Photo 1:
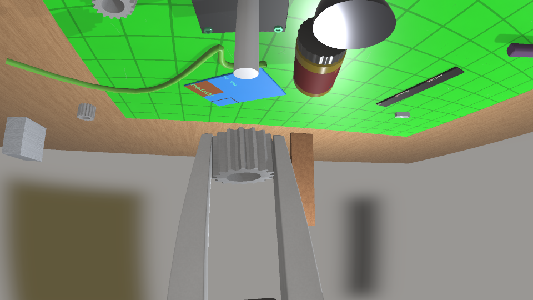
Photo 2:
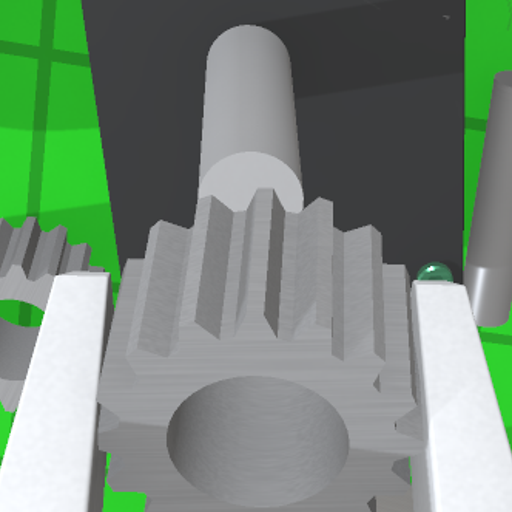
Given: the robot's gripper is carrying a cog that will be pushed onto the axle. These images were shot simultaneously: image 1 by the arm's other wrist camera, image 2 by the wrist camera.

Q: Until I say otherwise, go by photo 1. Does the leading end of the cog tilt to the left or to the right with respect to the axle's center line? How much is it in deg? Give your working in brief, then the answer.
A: Leading end at [241, 139]
20 mm back along its center line: [243, 177]
If it were straight, that would be at [241, 178]
The difference has a component of 2.4 px to the right
At about 1.98 px/mm, that's 2.4 / 1.98 = 1.2 mm
Its tail end leans asin(1.2 / 20) = 3° that way, so its leading end points to the left
Answer: Left, 3 degrees

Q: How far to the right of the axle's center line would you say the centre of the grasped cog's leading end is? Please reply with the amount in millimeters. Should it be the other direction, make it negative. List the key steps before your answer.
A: Leading end at [241, 139], axle at [245, 73]
Gap along the axis ≈ 36.7 mm
Pushed straight on, it lands at [243, 76]
Its miss has a component of 2.8 px to the left
Scale that way ≈ 1.8 px/mm
Offset = 2.8 / 1.8 = 1.6 mm
Answer: -1.6

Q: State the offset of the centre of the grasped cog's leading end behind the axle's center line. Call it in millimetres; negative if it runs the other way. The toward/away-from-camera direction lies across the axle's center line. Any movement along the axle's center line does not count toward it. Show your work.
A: Photo 1: leading end at [241, 139], axle at [245, 73]
Photo 2: leading end at [267, 312], axle at [250, 200]
Let g be the gap along the axis, d the offset away from photo 1's camera, and s the offset to the right in photo 1
s ≈ -1.5 mm
In photo 1 it looks 34.3 mm out along the axis: 0.89 g + 0.46 d = 34.3
In photo 2 it looks 11.9 mm out along the axis: 0.42 g - 0.91 d - 0.01 s = 11.9
Solving: g = 36.6 mm, d = 3.8 mm
Answer: 3.8

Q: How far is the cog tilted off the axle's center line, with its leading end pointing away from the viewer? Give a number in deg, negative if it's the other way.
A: 9

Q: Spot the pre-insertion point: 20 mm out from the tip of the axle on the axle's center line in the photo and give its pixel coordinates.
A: [245, 107]

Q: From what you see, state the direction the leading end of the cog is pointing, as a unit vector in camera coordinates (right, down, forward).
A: [-0.08, -0.94, 0.34]

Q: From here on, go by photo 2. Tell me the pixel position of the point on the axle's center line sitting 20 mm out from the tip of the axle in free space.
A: [252, 271]

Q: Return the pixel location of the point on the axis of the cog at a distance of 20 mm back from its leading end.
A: [258, 443]

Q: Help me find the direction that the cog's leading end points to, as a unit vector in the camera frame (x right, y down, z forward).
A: [-0.02, -0.65, 0.76]

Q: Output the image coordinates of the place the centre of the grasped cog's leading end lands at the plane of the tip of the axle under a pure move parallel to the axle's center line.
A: [262, 174]
